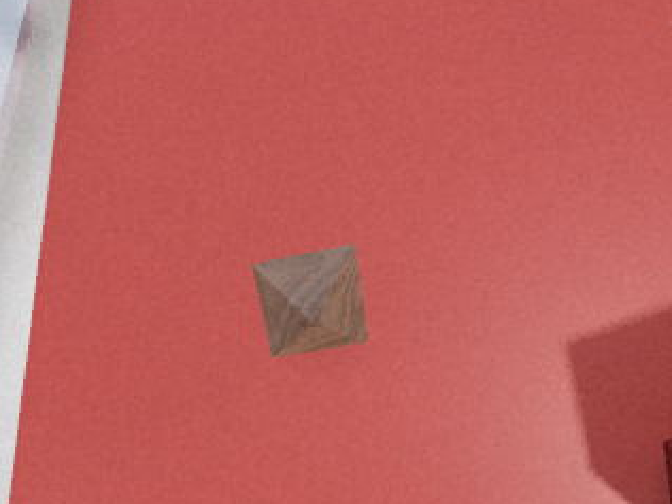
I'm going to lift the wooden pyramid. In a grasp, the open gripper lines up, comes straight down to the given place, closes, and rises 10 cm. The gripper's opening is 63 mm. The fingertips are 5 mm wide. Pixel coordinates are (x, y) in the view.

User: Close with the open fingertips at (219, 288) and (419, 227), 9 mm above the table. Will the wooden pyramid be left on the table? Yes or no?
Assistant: Yes
